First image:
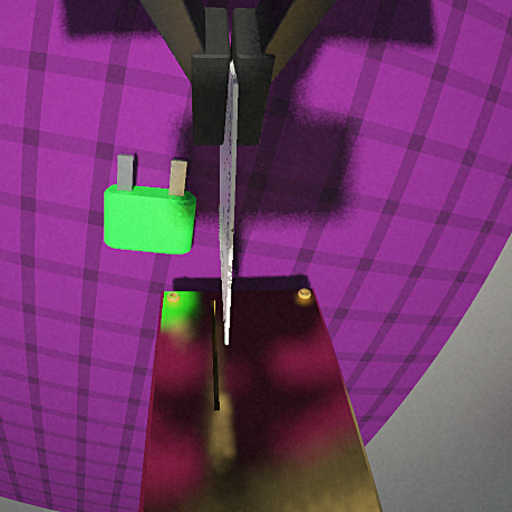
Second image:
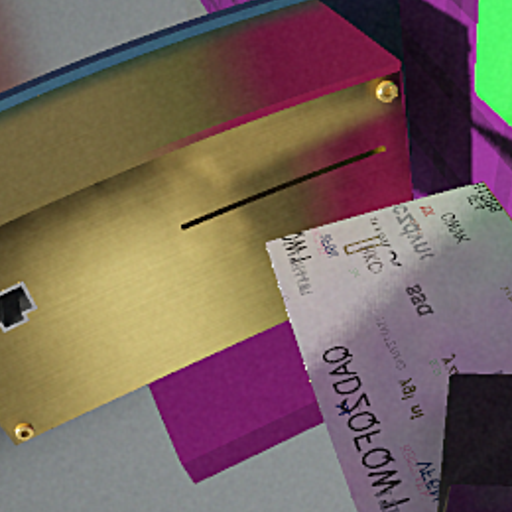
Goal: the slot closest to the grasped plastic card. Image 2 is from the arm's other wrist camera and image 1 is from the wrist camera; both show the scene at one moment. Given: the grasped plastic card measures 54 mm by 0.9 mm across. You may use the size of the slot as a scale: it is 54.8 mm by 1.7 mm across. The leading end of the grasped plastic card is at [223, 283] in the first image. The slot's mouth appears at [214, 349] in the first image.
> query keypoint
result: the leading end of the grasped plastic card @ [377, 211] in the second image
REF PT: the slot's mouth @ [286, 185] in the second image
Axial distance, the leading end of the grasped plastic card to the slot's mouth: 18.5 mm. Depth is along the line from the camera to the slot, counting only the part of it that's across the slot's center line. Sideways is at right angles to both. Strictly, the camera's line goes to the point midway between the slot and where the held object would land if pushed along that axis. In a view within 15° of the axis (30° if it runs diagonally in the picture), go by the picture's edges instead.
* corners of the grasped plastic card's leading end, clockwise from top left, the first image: [219, 236], [221, 236], [227, 341], [224, 341]
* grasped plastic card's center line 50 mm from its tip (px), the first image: [225, 166]
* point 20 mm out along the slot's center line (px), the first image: [215, 308]
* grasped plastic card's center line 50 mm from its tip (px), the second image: [456, 360]
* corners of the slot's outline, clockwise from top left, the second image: [183, 224], [382, 145], [383, 151], [185, 229]
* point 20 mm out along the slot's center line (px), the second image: [318, 228]
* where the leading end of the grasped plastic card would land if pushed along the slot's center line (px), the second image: [344, 174]
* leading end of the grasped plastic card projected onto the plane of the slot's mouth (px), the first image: [222, 320]
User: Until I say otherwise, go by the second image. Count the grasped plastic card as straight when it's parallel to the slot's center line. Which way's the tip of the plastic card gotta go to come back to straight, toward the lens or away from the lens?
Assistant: Toward
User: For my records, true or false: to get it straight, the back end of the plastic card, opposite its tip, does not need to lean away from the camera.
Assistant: False
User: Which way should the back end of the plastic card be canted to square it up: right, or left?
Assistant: It should be canted right.
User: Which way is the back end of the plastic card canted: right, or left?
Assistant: It's canted left.
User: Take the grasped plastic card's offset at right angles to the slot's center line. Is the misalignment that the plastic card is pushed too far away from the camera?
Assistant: Yes
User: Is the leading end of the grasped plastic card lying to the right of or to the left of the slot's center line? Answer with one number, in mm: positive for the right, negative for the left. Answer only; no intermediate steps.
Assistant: 12.9
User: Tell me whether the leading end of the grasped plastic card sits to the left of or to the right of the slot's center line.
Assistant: right
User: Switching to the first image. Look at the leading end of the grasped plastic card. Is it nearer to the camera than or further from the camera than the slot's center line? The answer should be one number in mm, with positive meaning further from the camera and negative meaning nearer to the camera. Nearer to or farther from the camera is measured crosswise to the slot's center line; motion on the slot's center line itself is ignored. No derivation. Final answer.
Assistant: 15.5
